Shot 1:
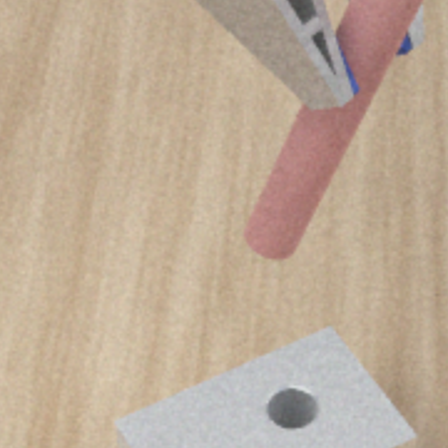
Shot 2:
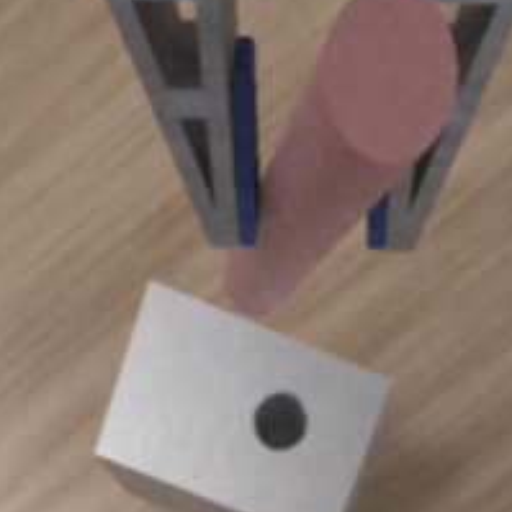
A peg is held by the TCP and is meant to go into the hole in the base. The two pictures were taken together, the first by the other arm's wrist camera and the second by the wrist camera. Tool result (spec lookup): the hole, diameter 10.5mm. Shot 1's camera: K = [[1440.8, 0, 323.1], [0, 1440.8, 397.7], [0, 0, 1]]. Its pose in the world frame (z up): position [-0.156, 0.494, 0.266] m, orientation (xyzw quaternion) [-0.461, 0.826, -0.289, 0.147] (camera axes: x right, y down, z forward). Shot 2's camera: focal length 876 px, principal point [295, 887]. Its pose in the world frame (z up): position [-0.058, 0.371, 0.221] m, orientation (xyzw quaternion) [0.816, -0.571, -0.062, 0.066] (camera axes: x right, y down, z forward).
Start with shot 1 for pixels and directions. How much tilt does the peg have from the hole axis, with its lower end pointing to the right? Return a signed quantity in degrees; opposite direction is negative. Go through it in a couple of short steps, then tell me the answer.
Lower end at [270, 238]
50 mm back along its center line: [373, 26]
If it were straight, that would be at [268, 9]
The difference has a component of 105.3 px to the right
At about 6.5 px/mm, that's 105.3 / 6.5 = 16.2 mm
Its top leans asin(16.2 / 50) = 19° that way, so its lower end points to the left
=> -19
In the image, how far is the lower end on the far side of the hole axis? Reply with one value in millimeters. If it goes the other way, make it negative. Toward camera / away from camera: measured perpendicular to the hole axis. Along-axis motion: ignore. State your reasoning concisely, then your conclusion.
Shot 1: lower end at [270, 238], hole at [292, 407]
Shot 2: lower end at [256, 276], hole at [280, 420]
Let g be the gap along the axis, d the offset away from shot 1's camera, and s the offset to the right in shot 1
s ≈ -4.2 mm
In shot 1 it looks 30.3 mm out along the axis: 0.61 g + 0.79 d + 0.01 s = 30.3
In shot 2 it looks -0.8 mm across the axis (right is positive): 0.85 d + 0.52 s = -0.8
Solving: g = 47.6 mm, d = 1.6 mm
=> 1.6
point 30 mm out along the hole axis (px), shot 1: [293, 310]
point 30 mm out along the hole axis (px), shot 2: [272, 359]
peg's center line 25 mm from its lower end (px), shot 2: [283, 236]
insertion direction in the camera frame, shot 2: [0.03, -0.18, 0.98]
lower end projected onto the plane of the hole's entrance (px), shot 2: [273, 397]
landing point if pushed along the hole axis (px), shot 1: [271, 400]
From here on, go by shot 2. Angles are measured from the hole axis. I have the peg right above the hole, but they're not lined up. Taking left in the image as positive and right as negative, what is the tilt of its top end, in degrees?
-9°
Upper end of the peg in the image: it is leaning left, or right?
right
